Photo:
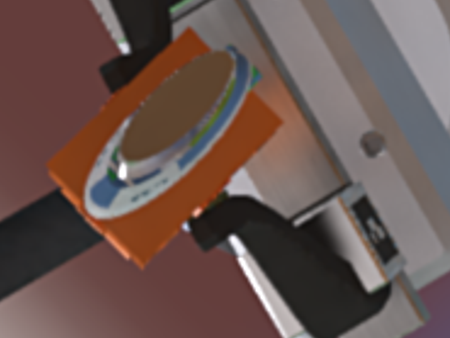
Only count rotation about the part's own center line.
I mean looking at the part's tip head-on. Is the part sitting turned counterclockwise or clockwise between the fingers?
Counterclockwise

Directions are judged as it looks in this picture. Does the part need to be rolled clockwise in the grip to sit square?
Yes
